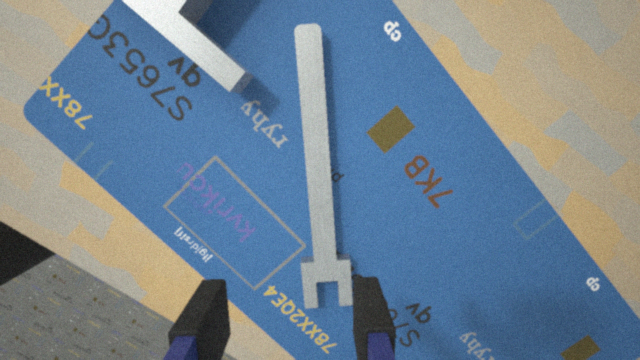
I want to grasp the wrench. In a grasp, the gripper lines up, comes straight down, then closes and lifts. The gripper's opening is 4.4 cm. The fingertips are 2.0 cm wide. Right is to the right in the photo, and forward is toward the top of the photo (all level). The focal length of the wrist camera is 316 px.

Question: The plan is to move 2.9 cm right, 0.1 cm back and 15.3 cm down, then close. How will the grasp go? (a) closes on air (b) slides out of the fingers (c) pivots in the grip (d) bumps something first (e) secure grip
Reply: d
